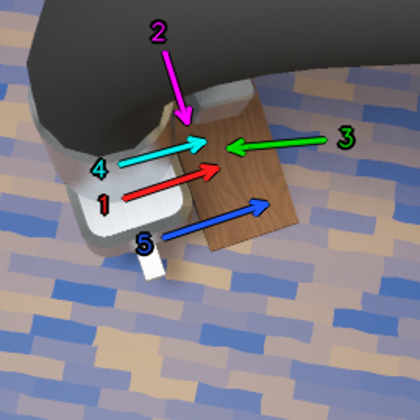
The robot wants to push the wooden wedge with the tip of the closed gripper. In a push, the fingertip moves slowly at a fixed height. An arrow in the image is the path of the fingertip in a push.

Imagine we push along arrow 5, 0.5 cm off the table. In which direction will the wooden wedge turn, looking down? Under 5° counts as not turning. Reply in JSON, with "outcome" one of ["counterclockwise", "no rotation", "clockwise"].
{"outcome": "counterclockwise"}
